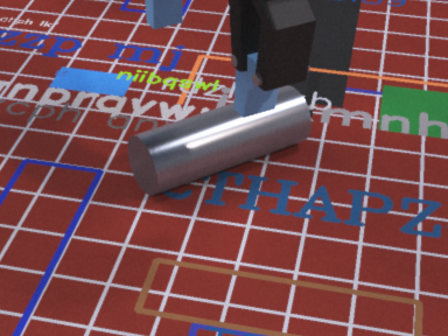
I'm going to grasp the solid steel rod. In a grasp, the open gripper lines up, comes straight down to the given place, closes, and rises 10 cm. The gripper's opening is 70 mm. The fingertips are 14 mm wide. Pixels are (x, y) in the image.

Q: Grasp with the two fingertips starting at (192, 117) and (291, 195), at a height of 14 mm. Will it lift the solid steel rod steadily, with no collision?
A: Yes
